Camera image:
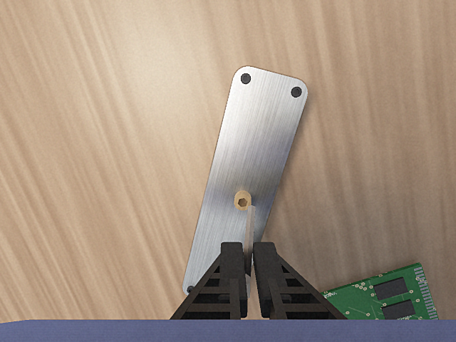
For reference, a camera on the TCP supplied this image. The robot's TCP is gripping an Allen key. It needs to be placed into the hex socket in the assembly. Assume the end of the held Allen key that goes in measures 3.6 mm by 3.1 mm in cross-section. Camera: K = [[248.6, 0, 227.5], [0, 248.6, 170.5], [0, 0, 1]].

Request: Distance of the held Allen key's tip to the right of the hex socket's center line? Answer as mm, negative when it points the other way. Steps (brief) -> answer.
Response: Tip at [251, 207], hex socket at [242, 202]
Gap along the axis ≈ 5.5 mm
Pushed straight in, it lands at [251, 202]
Its miss has a component of 8.9 px to the right
Scale that way ≈ 2.29 px/mm
Offset = 8.9 / 2.29 = 3.9 mm
Final answer: 3.9
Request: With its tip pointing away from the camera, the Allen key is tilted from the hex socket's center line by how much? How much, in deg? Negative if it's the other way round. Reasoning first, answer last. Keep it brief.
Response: If it were straight, the Allen key would be seen about 23° from end-on
It's seen about 52° from end-on
Its rear end leans 52 - 23 = 29° further from the camera, so its tip points nearer to the camera
Final answer: -29
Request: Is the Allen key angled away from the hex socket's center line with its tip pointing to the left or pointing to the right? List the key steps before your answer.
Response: Tip at [251, 207]
20 mm back along its center line: [248, 251]
If it were straight, that would be at [252, 230]
The difference has a component of 4.2 px to the left
At about 2.87 px/mm, that's 4.2 / 2.87 = 1.5 mm
Its rear end leans asin(1.5 / 20) = 4° that way, so its tip points to the right
Final answer: right
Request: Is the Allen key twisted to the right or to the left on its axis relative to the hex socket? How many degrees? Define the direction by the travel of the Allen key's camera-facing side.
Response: Hard to tell from this view: somewhere between 33° left and 2° left. I'd look again from closer, or from another side.
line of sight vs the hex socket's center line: 21°
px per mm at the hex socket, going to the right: 2.3
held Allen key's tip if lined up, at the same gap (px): [242, 207]
